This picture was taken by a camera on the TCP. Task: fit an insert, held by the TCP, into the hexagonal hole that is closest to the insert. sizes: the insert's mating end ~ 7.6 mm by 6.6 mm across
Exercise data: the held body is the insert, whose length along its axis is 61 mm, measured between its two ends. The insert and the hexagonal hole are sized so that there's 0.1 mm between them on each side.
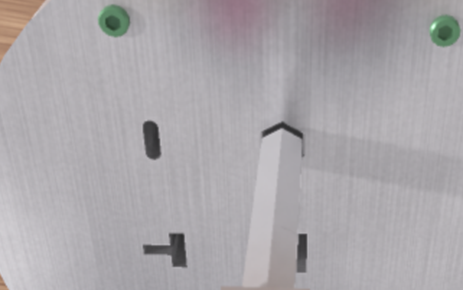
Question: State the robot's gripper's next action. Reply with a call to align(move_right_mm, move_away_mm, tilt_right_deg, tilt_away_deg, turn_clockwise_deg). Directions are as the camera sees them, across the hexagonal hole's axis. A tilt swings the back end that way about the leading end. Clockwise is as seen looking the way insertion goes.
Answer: align(0.0, 0.1, 0, 0, 0)
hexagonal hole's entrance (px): (282, 144)
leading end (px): (282, 148)
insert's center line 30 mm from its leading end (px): (272, 256)
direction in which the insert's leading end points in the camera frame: [0.01, -0.62, 0.79]
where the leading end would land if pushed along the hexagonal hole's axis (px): (282, 143)
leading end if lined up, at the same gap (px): (282, 148)
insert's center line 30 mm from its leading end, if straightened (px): (273, 256)
